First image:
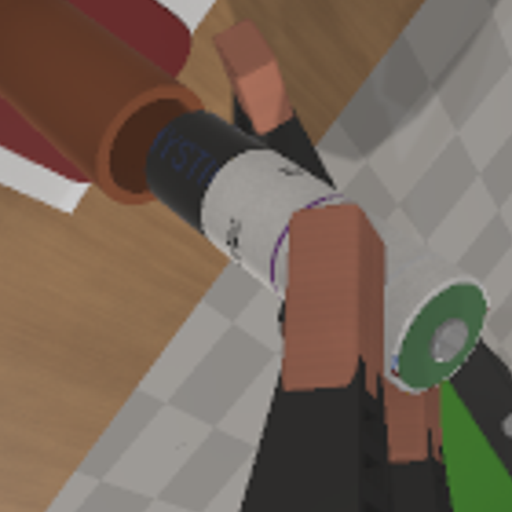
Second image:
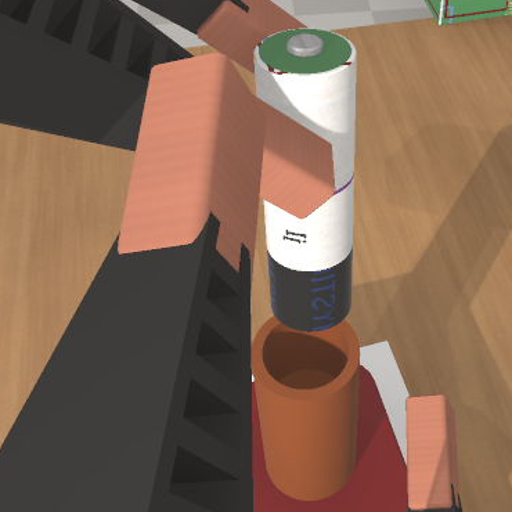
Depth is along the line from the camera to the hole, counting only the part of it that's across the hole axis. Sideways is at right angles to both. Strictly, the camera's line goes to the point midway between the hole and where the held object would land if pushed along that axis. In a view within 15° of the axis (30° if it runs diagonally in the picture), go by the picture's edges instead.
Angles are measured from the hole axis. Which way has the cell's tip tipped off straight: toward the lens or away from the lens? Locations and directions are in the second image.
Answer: Toward the lens, by 8°.
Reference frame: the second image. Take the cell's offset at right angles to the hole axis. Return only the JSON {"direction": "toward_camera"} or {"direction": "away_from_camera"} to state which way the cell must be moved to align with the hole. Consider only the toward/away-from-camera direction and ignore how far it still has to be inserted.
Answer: {"direction": "toward_camera"}
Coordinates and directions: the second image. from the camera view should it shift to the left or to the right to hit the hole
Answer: to the left
